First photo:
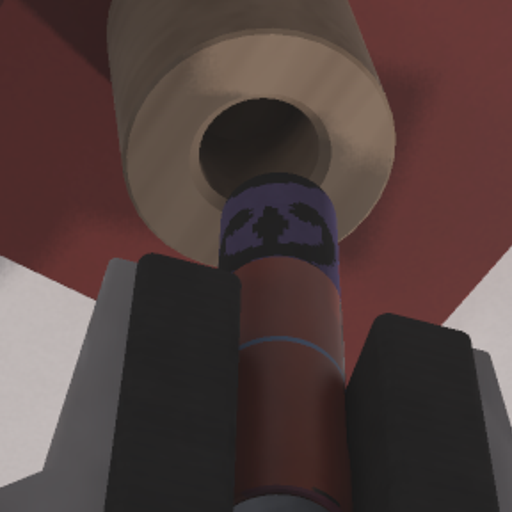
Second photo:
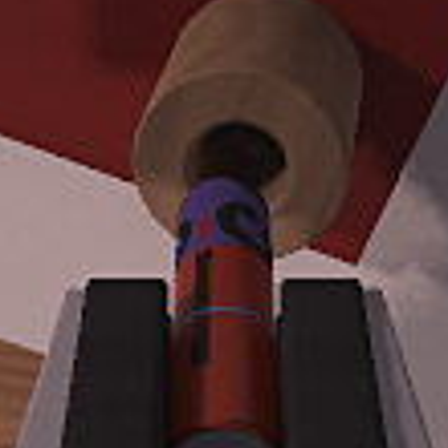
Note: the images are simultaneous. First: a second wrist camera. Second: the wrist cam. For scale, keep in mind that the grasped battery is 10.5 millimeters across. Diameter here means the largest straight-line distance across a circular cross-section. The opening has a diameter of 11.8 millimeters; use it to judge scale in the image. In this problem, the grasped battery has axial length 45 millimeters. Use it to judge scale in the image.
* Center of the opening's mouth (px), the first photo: [260, 158]
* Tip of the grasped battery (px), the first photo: [278, 221]
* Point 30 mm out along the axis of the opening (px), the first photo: [308, 345]
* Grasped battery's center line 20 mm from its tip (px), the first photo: [278, 347]
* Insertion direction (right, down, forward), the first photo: [-0.14, -0.64, 0.75]
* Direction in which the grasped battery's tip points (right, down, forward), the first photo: [0.00, -0.61, 0.79]
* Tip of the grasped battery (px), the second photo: [223, 217]
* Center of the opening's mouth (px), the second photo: [238, 171]
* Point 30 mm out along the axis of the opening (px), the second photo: [198, 307]
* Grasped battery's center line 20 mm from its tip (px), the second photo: [223, 315]
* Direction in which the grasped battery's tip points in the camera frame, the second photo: [0.00, -0.61, 0.79]
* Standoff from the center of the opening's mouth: 11.2 mm
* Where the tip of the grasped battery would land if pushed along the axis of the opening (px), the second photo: [237, 171]
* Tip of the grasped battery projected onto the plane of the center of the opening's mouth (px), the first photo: [262, 158]
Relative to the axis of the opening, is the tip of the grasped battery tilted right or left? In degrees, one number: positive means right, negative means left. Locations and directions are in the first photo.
7
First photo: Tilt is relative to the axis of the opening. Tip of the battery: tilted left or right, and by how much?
Right by 7°
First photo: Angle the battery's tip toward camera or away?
toward
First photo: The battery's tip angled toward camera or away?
away
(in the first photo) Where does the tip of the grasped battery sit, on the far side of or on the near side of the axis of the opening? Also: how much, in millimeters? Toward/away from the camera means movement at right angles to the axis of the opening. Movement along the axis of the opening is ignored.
Far side, 0.1 mm
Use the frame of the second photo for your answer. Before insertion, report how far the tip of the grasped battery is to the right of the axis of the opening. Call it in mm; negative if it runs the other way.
-0.2
